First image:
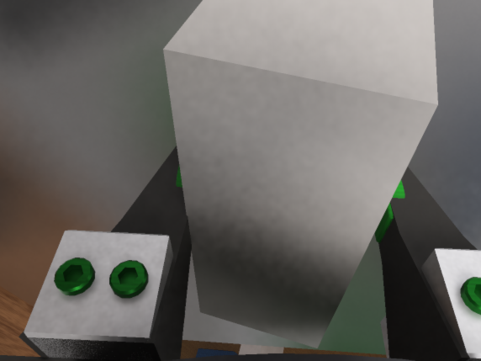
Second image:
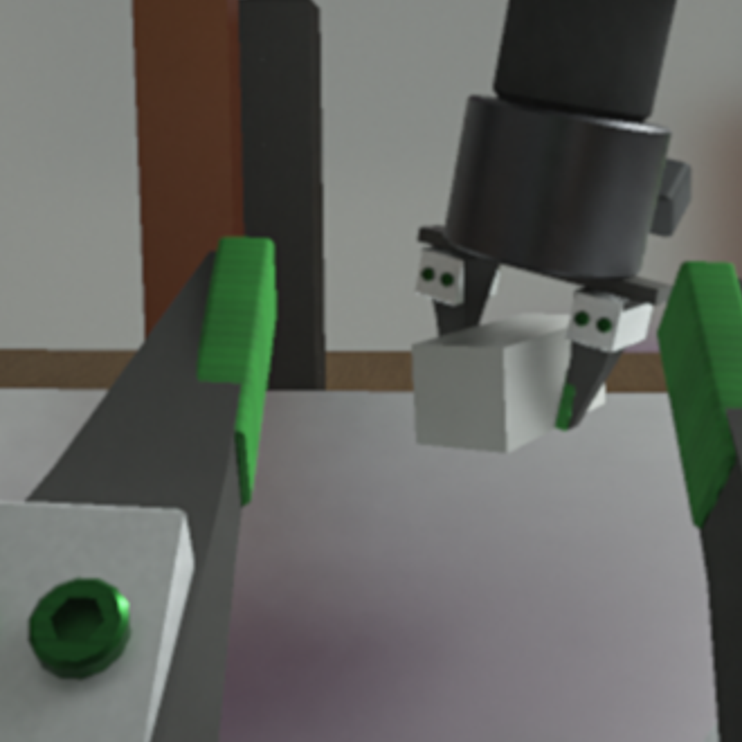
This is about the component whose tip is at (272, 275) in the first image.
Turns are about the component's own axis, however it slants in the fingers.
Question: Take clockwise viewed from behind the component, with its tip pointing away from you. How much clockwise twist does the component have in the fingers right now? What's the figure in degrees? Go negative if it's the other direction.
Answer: 14
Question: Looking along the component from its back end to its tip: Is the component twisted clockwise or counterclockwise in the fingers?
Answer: clockwise
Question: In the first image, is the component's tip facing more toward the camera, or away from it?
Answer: away
